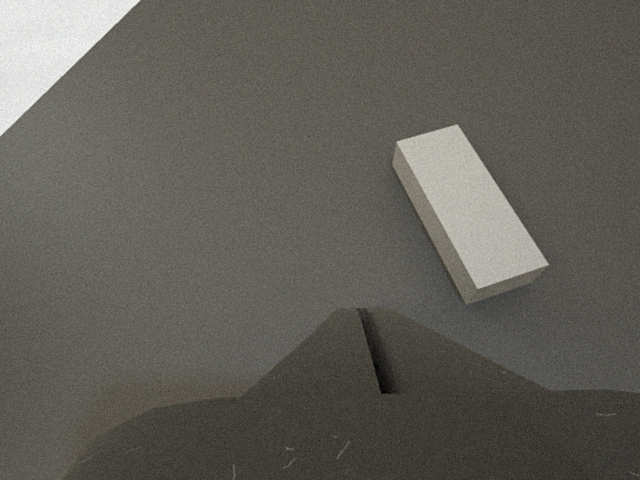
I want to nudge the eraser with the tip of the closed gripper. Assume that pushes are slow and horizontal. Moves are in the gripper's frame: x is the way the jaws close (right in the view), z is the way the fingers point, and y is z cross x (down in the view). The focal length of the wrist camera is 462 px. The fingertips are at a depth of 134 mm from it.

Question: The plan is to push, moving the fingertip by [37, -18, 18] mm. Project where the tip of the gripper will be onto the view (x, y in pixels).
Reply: [473, 246]

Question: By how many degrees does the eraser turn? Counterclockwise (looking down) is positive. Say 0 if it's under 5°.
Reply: 24
